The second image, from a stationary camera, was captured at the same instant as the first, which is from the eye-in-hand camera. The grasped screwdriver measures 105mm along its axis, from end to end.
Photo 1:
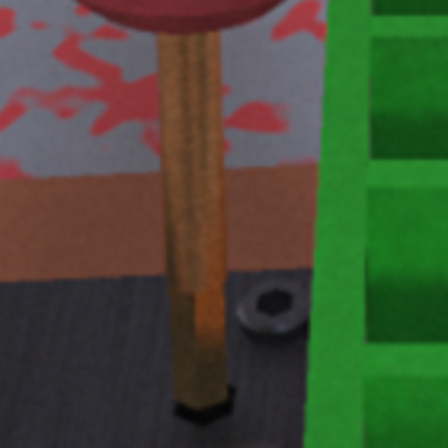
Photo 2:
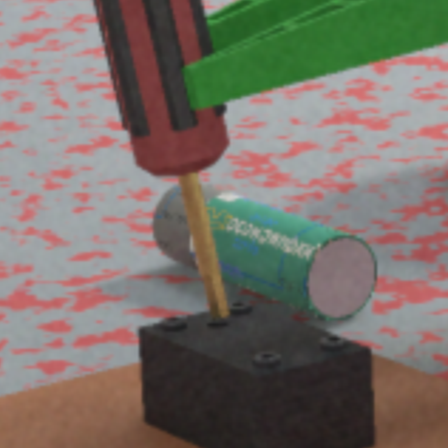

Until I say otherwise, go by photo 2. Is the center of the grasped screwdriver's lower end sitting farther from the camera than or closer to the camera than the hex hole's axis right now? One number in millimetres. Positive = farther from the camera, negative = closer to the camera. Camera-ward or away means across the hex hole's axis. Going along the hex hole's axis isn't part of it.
+0.4

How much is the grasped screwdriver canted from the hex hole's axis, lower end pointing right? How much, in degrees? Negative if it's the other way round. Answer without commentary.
+9
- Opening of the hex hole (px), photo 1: (204, 401)
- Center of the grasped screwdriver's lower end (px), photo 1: (200, 392)
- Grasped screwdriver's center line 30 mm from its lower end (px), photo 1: (187, 21)
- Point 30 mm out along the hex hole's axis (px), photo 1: (143, 69)
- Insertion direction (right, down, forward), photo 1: [0.10, 0.85, 0.52]
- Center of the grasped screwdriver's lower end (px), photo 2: (220, 316)
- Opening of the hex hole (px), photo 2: (218, 324)
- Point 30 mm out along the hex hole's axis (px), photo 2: (210, 185)
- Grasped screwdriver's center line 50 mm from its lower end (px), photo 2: (167, 87)
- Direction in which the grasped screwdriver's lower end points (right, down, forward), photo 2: [0.23, 0.93, 0.28]
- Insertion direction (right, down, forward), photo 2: [0.06, 0.95, 0.30]
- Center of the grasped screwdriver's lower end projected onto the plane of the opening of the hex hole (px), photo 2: (220, 323)
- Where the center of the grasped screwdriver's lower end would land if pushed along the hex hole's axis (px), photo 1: (203, 408)
